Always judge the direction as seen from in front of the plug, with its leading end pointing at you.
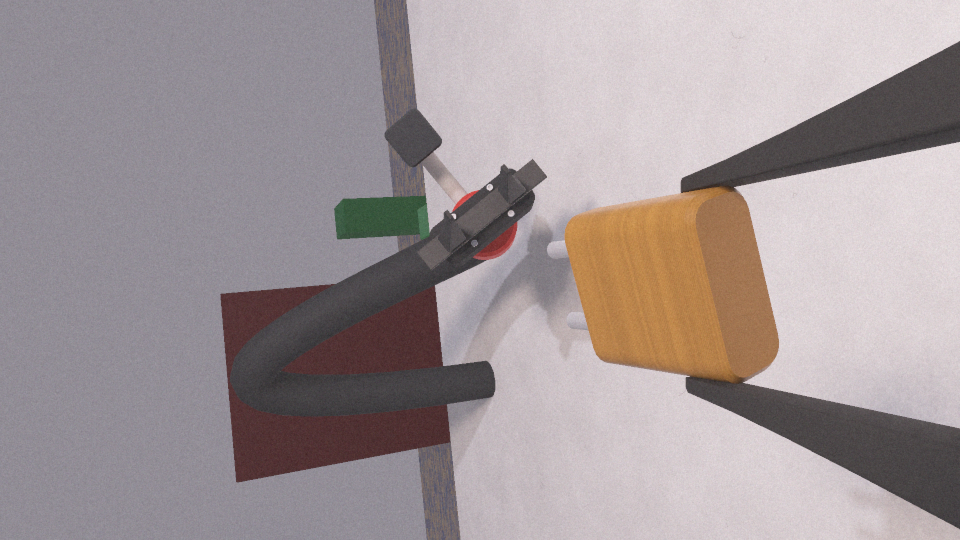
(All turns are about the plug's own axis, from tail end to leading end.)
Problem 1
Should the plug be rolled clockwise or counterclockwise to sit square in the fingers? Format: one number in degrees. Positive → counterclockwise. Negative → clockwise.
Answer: 16
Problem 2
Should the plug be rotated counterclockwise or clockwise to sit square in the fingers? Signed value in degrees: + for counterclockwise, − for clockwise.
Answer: 16
